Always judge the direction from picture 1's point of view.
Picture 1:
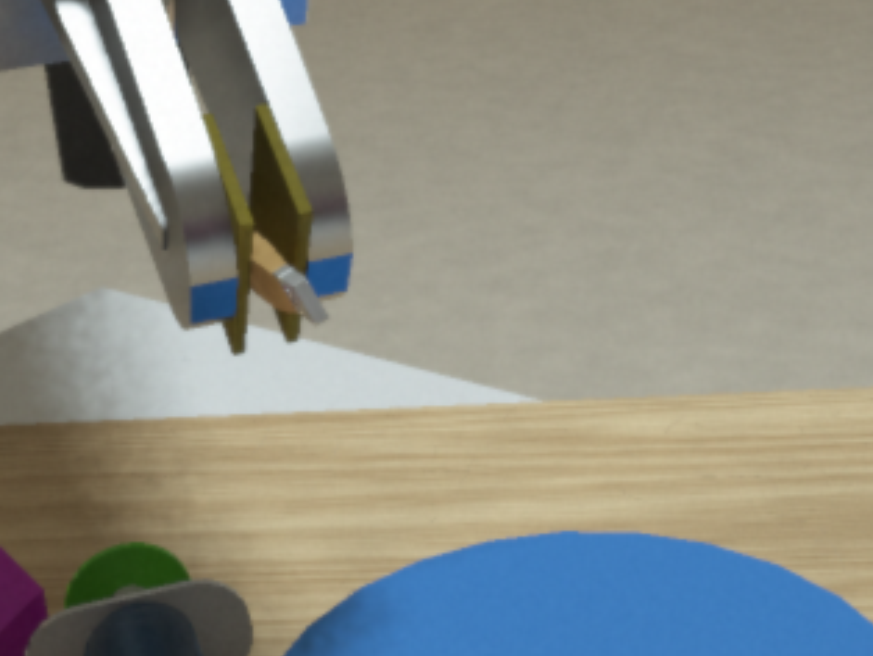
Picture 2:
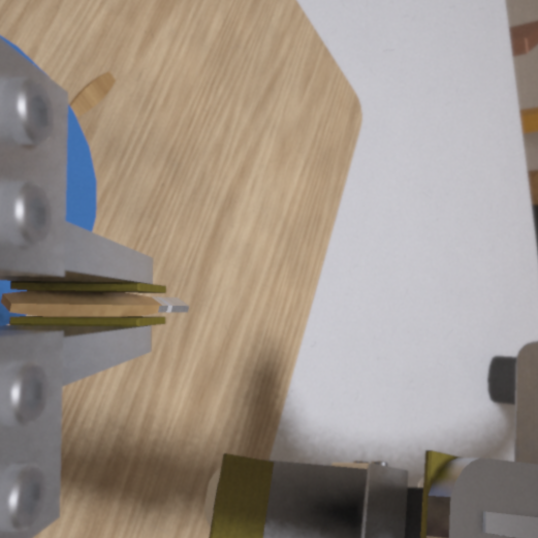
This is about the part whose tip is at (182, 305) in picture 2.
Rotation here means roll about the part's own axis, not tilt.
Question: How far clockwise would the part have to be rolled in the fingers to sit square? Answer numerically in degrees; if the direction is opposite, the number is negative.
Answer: 22
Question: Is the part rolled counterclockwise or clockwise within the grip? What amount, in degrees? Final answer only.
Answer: 22° counterclockwise
